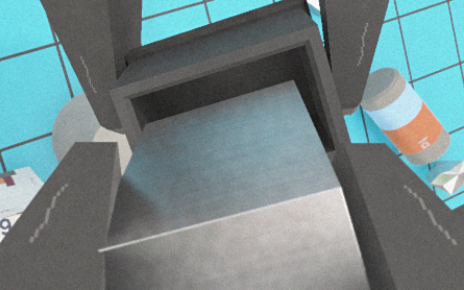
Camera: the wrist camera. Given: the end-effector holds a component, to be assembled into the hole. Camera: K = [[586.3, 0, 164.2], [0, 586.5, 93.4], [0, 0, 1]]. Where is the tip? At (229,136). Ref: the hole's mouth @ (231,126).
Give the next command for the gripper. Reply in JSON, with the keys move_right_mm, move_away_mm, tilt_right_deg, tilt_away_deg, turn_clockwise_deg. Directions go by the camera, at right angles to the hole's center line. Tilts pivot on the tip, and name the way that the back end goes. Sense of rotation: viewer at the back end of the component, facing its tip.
{"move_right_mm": 0.4, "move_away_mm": 1.5, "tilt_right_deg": 0, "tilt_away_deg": 0, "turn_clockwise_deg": 0}
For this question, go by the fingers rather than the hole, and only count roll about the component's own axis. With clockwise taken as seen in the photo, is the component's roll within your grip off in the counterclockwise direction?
Yes
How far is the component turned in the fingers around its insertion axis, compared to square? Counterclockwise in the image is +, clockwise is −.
19.2°
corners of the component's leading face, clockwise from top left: (145,123), (293,79), (314,150), (169,189)
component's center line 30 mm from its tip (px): (229,245)
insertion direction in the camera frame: [0.11, -0.26, 0.96]
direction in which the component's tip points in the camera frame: [0.11, -0.26, 0.96]
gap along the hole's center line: 9.5 mm
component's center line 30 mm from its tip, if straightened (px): (228,244)
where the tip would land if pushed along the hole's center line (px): (229,116)
